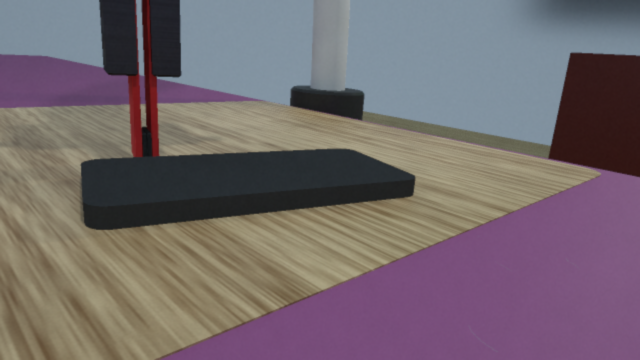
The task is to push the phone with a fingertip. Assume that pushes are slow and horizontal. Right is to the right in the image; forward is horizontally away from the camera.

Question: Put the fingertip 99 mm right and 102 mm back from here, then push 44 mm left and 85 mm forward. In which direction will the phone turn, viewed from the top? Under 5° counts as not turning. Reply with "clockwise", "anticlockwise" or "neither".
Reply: neither
